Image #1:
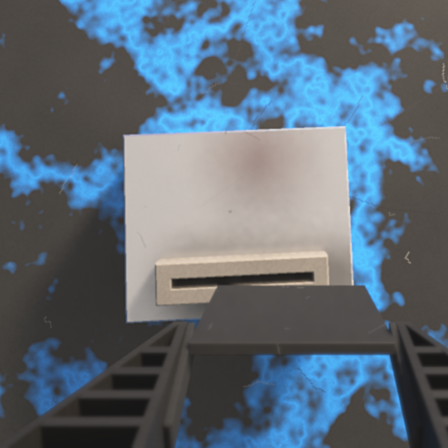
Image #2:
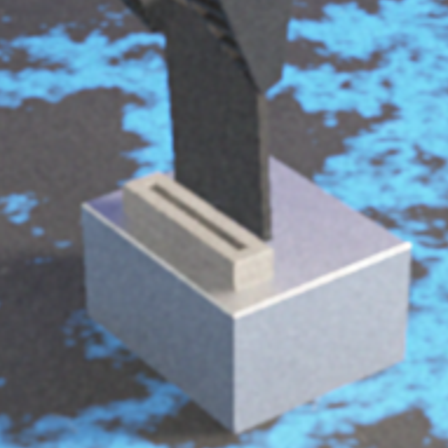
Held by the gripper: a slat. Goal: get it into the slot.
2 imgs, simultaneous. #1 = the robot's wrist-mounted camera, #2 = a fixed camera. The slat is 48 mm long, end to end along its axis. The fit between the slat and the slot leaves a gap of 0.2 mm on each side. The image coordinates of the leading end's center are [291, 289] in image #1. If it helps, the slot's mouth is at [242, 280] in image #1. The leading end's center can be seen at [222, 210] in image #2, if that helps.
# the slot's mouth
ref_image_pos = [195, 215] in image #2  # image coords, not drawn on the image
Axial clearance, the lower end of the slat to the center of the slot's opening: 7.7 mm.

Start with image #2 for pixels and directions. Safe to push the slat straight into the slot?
Not yet. Tilt the slat's tail end 2.4° right, pivoting on its leading end. Roll it 2.3° counterclockwise, as seen from its tail end. Shift the slat 6 mm left and 11 mm away from the camera. Then slide it straight in.
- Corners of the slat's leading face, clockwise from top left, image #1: [217, 284], [364, 284], [364, 294], [217, 294]
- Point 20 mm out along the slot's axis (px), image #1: [240, 296]
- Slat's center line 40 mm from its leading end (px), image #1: [291, 335]
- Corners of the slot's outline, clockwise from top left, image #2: [145, 185], [154, 182], [248, 247], [238, 250]
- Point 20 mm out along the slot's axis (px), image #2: [194, 141]
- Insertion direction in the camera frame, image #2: [0.03, 0.82, 0.56]
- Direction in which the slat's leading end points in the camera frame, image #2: [0.07, 0.84, 0.54]
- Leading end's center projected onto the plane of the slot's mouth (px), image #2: [222, 239]
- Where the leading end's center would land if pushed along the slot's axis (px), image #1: [289, 283]
